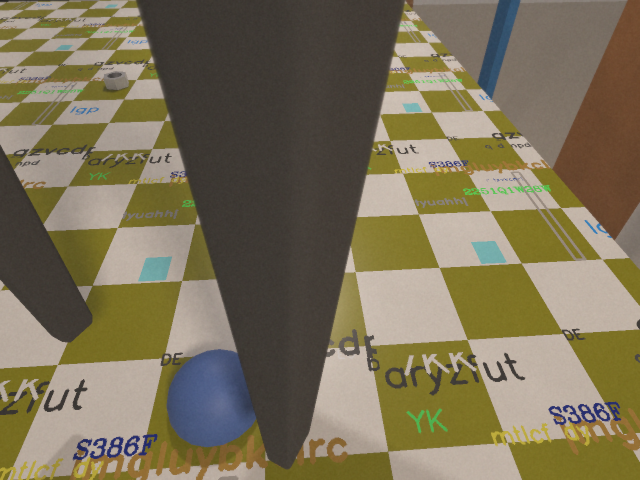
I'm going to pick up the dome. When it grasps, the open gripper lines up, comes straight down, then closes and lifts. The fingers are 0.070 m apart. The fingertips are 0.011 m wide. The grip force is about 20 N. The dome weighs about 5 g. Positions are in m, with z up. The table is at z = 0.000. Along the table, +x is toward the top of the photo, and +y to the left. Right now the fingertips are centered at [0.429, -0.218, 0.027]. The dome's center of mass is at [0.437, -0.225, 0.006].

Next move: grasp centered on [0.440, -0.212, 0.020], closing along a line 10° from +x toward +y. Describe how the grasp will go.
The fingers miss it, and close on air.
